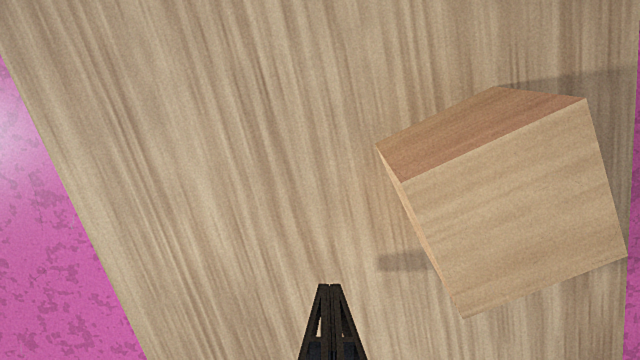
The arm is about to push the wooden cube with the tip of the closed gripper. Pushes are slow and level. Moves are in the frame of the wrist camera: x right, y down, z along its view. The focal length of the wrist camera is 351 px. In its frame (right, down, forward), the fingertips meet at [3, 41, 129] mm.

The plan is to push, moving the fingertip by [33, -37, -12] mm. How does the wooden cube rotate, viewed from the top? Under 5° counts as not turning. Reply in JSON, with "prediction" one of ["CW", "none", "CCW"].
{"prediction": "CW"}

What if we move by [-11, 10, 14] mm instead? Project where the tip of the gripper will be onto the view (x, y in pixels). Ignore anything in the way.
[301, 306]

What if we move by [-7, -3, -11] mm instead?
[309, 294]

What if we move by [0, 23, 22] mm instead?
[327, 330]
